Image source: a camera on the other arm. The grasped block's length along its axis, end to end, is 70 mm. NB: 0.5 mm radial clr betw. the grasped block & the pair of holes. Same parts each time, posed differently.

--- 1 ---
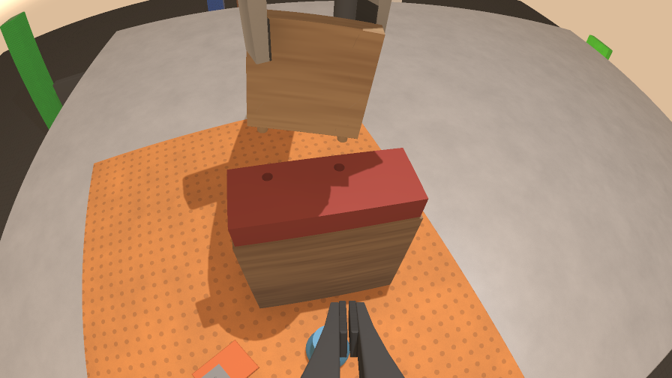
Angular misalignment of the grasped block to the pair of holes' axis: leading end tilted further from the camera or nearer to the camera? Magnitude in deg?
nearer, 0.9°
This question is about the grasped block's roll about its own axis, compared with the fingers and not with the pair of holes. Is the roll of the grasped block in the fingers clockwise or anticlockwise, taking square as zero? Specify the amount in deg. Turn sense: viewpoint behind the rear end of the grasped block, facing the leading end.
clockwise, 29.4°
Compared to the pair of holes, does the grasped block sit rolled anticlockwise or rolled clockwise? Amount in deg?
clockwise, 13.7°
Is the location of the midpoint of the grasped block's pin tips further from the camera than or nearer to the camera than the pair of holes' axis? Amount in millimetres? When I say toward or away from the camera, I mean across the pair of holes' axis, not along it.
further, 3 mm
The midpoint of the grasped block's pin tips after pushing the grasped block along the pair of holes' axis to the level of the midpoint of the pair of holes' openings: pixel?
x=303, y=168
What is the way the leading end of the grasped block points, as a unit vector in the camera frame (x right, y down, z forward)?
[-0.16, 0.65, 0.75]

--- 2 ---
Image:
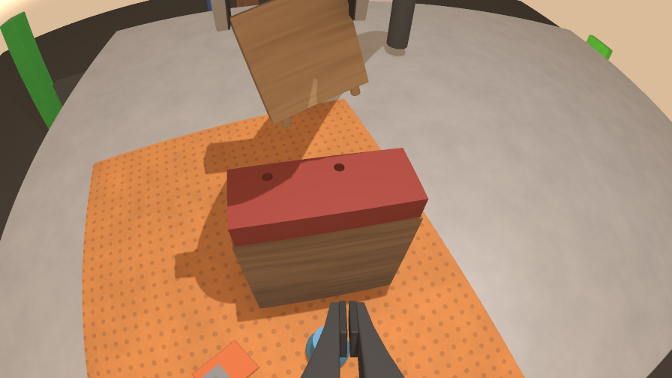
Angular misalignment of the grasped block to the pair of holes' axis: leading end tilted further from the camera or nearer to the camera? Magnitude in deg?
nearer, 11.0°
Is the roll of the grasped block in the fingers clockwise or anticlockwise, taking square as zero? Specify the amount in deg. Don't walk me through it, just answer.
anticlockwise, 10.9°
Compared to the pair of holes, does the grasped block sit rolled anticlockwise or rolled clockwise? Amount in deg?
anticlockwise, 12.9°
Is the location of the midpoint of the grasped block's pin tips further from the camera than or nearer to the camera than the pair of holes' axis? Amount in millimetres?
further, 18 mm
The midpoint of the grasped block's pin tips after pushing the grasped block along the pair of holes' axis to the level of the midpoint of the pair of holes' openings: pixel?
x=321, y=151
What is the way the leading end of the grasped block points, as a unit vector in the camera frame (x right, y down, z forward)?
[0.26, 0.73, 0.63]
